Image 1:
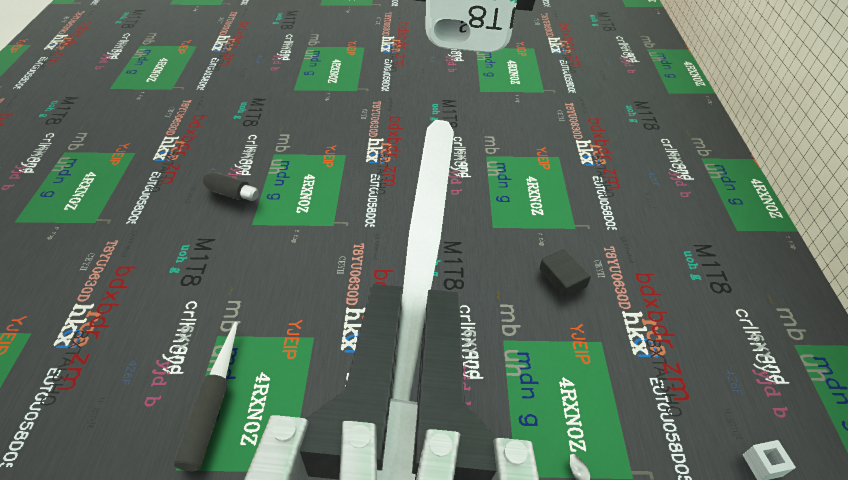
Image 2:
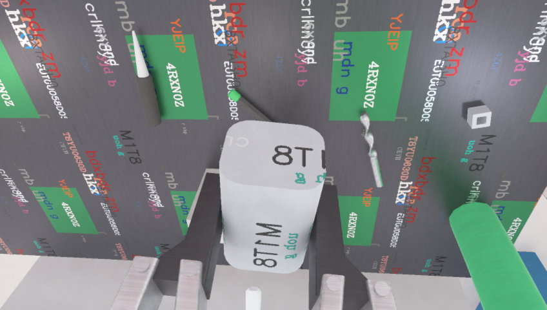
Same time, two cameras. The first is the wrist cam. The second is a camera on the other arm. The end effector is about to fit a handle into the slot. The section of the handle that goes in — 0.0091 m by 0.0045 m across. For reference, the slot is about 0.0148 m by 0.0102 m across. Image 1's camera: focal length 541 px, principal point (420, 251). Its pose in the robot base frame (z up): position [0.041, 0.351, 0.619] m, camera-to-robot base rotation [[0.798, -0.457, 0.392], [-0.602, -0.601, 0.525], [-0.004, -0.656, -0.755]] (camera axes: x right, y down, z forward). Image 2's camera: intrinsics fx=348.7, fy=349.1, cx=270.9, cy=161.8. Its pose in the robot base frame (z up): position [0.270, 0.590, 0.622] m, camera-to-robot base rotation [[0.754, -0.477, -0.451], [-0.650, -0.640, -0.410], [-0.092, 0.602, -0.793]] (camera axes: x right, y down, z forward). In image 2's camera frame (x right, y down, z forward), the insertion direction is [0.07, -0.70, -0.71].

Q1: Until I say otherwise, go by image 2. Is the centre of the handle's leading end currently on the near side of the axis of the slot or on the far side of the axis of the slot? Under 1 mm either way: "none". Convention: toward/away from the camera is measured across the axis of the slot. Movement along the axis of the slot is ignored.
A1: near side

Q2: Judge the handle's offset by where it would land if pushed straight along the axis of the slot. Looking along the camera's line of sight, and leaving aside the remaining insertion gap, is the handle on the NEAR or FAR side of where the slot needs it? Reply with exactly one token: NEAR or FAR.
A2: NEAR

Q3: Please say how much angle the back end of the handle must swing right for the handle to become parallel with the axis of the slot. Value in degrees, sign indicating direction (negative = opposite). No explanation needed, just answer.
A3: -1

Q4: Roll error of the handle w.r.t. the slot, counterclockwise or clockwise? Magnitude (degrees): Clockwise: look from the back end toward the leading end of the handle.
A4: clockwise, 3°

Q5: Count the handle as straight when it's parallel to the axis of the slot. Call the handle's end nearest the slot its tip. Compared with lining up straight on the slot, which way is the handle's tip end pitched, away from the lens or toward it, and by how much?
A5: Away from the lens, 4°

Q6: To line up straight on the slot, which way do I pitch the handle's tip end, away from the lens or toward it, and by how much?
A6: Toward the lens, 4°

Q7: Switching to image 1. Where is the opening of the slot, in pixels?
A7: (452, 30)

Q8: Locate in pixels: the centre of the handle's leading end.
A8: (441, 123)

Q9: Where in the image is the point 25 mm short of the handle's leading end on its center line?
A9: (433, 175)

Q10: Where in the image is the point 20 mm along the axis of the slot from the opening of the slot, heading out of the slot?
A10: (446, 62)

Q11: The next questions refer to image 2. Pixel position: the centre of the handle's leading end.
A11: (253, 288)

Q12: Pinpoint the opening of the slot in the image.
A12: (252, 228)

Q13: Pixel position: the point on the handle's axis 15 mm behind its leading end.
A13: (253, 301)

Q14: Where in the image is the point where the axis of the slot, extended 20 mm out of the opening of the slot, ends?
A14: (251, 251)

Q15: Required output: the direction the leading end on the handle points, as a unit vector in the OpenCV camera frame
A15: [0.05, -0.75, -0.66]

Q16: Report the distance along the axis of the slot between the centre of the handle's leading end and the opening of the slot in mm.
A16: 55.8 mm

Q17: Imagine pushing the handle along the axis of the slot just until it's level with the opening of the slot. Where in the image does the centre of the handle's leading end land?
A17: (257, 234)

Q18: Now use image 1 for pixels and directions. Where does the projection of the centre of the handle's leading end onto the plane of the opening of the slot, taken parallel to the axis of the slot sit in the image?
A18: (458, 25)

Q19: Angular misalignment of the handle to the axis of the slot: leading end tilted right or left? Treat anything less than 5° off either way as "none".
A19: none

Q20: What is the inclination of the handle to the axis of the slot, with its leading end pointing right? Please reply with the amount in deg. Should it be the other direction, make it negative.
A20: -1

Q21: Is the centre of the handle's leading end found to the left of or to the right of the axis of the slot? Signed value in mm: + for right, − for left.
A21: 2.1

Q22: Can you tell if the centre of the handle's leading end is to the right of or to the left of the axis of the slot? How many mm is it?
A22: right, 2.1 mm
